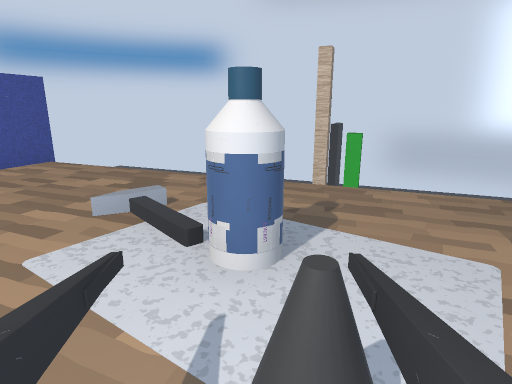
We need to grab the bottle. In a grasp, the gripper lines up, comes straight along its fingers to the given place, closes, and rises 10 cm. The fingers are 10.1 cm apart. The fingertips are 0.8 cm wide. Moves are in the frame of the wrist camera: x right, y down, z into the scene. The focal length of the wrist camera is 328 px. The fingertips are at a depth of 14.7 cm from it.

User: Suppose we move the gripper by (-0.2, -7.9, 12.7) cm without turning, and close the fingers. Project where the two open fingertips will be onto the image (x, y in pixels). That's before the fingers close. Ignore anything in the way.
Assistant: (182, 133) and (303, 133)

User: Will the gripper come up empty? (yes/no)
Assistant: no

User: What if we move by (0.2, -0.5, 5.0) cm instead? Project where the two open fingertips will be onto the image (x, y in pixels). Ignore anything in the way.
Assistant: (160, 233) and (329, 234)

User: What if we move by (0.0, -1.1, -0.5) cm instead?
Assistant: (118, 235) and (351, 236)

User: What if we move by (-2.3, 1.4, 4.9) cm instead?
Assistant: (118, 265) and (287, 267)

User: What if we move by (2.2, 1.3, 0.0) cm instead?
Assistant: (171, 287) and (396, 289)

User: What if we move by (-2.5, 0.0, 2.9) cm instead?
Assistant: (98, 247) and (286, 248)

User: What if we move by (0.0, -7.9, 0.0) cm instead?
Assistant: (123, 82) and (348, 83)

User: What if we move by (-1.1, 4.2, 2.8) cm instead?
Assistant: (124, 326) and (312, 327)

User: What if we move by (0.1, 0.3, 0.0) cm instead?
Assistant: (126, 265) and (351, 267)
